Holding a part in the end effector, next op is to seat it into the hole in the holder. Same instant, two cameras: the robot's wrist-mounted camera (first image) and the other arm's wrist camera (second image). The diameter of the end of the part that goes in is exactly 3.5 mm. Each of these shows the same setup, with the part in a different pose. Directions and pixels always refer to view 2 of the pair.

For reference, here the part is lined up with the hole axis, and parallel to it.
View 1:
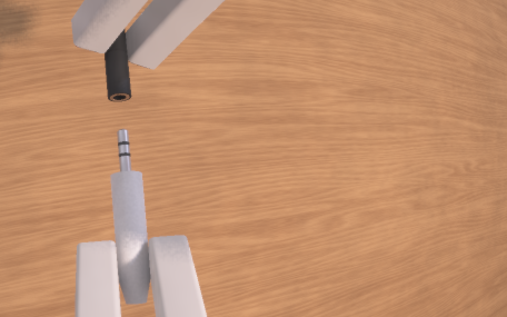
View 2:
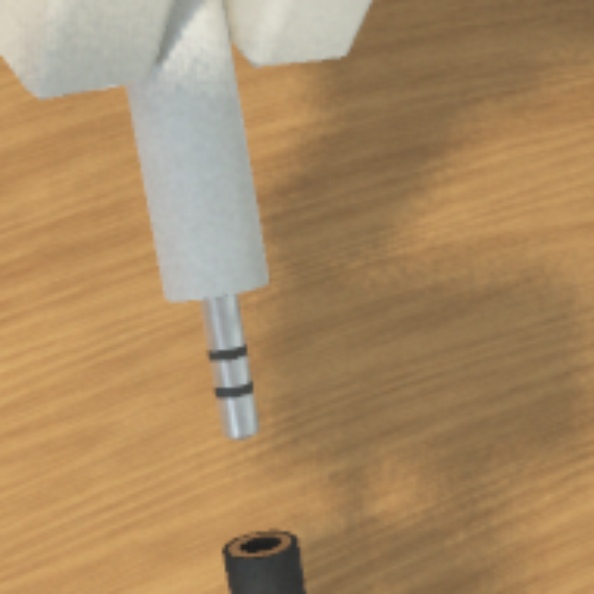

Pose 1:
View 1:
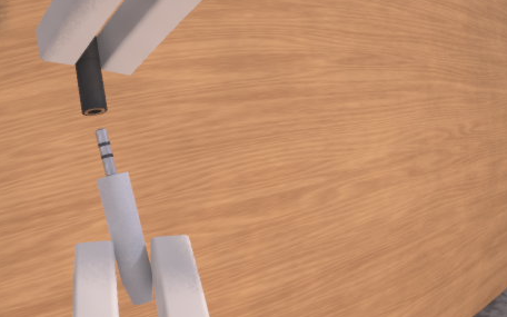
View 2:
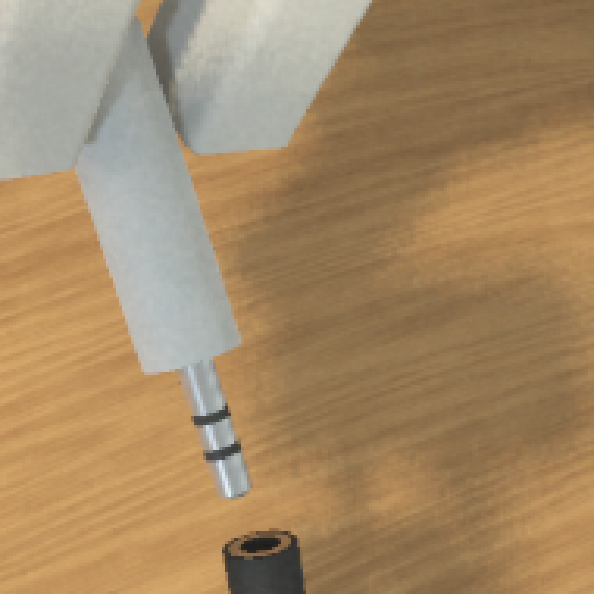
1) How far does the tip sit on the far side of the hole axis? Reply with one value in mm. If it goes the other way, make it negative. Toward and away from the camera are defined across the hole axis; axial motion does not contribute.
0.7
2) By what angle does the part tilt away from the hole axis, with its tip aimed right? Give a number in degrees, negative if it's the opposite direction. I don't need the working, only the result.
7
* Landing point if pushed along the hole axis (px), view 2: (244, 544)
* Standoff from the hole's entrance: 5.1 mm

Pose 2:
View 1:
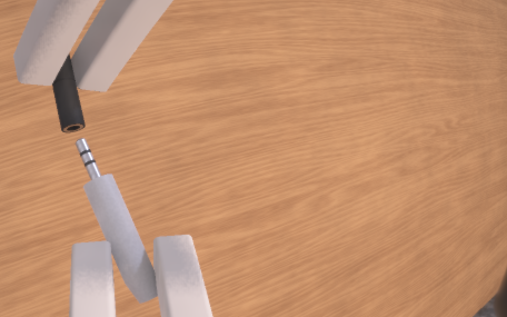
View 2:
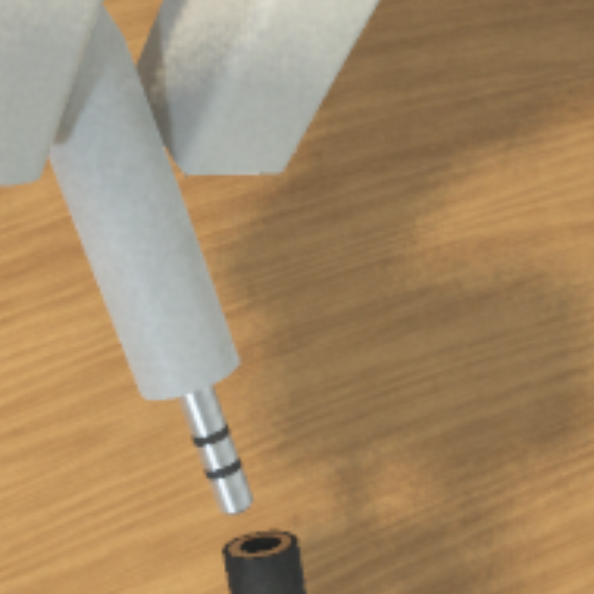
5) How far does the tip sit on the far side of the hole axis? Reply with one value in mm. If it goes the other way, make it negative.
0.5
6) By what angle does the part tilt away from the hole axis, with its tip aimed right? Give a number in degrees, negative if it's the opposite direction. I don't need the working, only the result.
9
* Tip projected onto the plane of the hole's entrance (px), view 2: (244, 545)
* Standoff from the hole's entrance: 3.8 mm

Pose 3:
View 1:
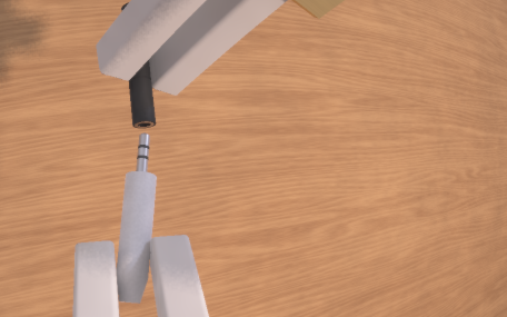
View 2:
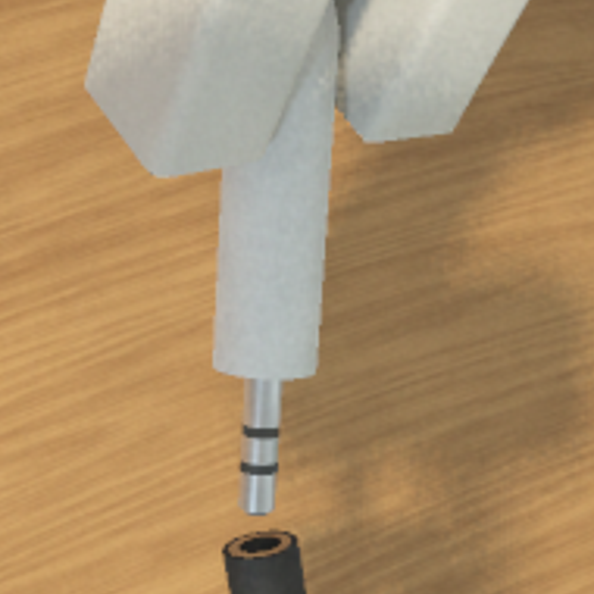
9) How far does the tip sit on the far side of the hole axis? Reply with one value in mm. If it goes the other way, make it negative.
0.0
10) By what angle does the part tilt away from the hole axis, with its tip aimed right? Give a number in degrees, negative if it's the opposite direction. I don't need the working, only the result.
-12
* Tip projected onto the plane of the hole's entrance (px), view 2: (261, 544)
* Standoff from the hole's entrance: 3.4 mm

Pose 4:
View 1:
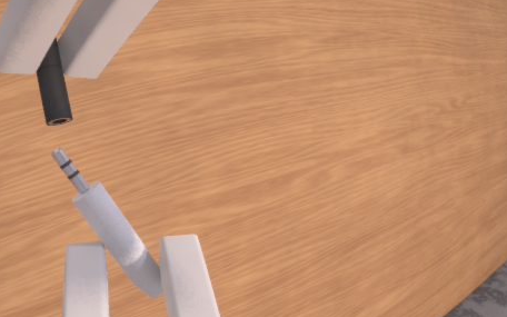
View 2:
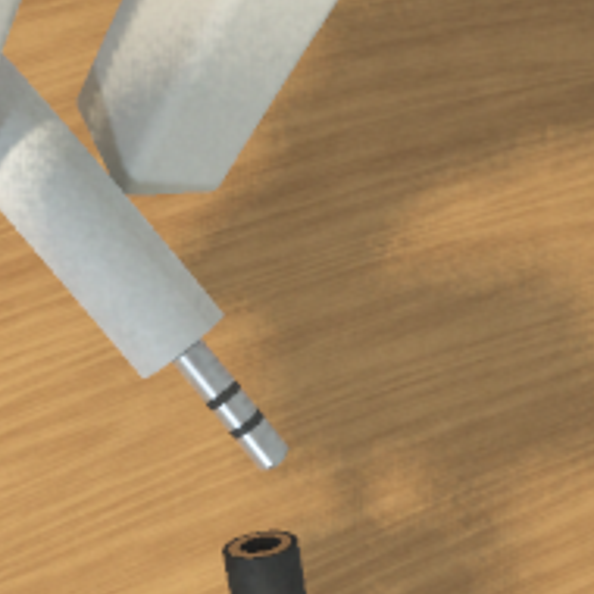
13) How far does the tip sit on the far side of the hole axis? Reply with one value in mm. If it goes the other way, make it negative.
0.1
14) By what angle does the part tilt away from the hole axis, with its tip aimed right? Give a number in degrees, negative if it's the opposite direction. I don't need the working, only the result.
29
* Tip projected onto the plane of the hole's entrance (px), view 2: (289, 539)
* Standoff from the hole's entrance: 7.9 mm
